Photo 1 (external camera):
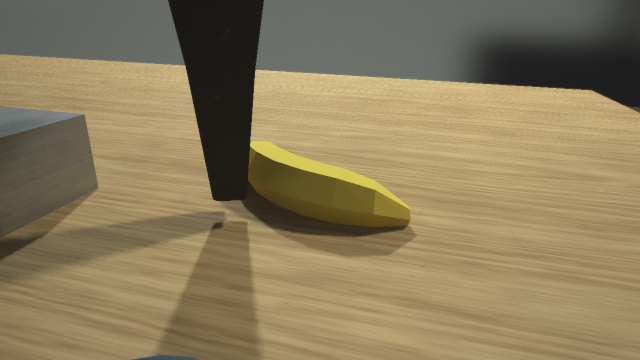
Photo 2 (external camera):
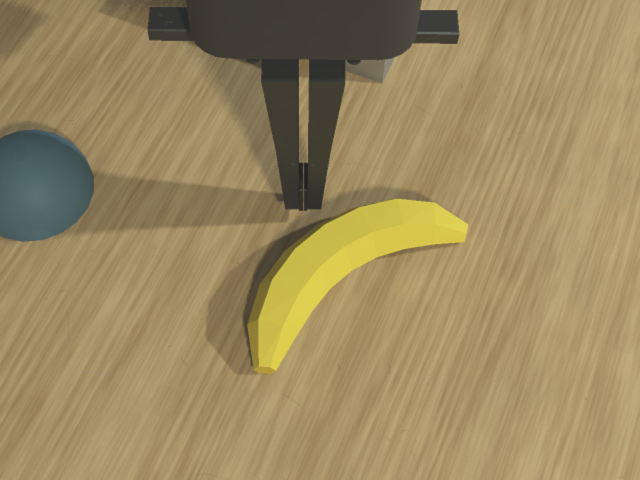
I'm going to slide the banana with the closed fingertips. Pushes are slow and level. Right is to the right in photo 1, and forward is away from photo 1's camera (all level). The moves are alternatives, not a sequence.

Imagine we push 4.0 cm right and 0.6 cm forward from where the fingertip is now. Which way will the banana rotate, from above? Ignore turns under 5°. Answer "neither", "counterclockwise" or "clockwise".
counterclockwise

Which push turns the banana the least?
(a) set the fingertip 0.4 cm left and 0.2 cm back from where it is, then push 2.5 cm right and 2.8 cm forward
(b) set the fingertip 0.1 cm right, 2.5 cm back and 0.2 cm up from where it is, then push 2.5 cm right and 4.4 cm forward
(b)
